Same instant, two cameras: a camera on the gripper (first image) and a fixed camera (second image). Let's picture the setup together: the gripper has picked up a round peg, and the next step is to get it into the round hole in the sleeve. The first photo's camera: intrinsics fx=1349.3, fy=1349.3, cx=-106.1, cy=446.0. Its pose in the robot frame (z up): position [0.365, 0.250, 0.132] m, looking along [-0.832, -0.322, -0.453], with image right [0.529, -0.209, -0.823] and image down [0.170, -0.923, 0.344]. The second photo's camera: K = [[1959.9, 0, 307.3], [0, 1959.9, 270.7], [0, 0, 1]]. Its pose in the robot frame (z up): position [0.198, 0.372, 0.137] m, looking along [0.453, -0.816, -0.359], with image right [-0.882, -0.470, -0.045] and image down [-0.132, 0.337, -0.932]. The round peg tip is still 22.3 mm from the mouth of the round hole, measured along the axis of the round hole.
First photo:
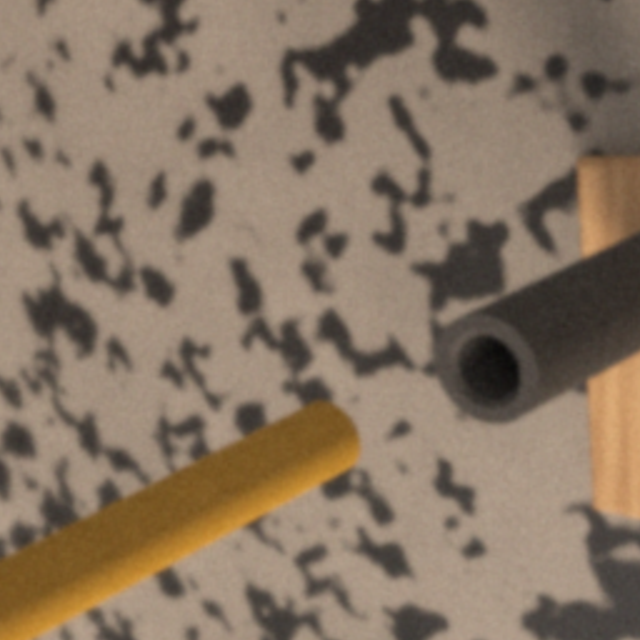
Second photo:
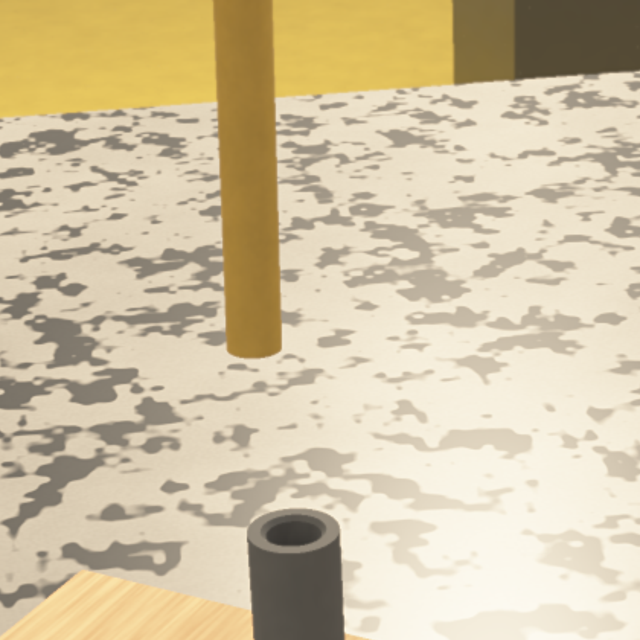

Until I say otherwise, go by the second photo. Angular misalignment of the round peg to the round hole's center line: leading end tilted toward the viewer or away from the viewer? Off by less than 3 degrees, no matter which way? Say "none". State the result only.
none

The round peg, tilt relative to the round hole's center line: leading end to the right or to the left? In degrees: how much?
1 degree left

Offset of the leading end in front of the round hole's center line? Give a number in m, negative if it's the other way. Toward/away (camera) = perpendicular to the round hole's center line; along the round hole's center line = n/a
0.0009

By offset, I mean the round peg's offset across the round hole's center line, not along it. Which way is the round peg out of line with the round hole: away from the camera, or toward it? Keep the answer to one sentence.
It is out of line toward the camera.

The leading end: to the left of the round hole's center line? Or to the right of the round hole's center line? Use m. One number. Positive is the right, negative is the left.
-0.0031
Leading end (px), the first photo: (330, 435)
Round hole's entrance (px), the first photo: (484, 369)
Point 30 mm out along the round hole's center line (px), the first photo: (244, 491)
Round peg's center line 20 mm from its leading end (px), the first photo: (140, 534)
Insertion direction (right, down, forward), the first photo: [0.82, -0.34, 0.45]
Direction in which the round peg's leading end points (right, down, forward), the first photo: [0.83, -0.36, 0.43]
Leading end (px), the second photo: (254, 348)
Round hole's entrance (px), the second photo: (293, 530)
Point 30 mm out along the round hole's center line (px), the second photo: (279, 275)
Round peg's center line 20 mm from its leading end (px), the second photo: (248, 166)
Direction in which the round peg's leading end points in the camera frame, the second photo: [0.02, 0.94, 0.35]
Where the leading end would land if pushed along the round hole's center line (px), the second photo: (265, 535)
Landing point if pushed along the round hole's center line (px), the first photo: (505, 347)
